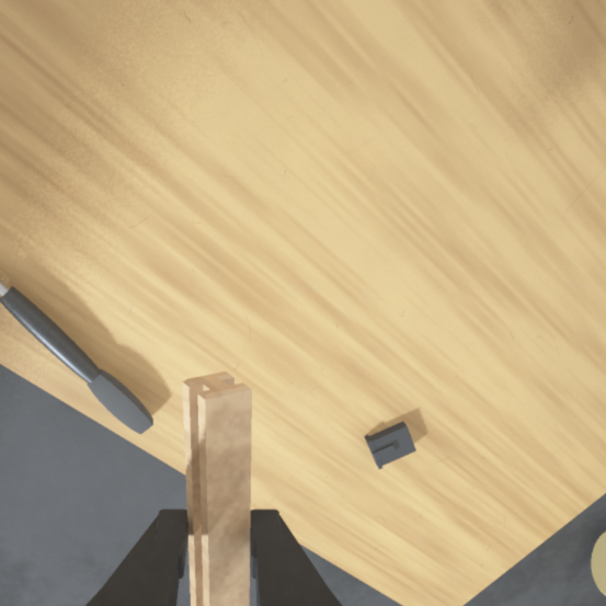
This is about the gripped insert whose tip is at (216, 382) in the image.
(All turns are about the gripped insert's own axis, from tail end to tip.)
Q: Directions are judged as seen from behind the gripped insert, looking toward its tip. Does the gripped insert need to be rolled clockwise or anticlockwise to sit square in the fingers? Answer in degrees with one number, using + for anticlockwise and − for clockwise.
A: 29
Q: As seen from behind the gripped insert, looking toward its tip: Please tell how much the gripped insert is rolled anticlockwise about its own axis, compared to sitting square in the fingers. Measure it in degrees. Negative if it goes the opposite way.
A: -29
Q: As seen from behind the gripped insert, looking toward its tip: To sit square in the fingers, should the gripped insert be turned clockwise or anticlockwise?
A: anticlockwise
